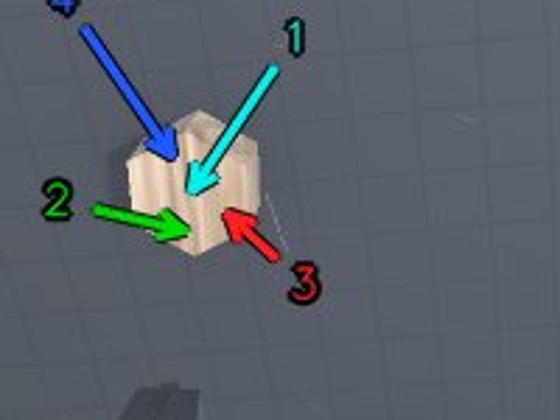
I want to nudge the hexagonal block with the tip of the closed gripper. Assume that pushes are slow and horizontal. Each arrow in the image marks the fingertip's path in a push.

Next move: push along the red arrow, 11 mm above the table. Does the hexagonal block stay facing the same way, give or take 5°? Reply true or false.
true
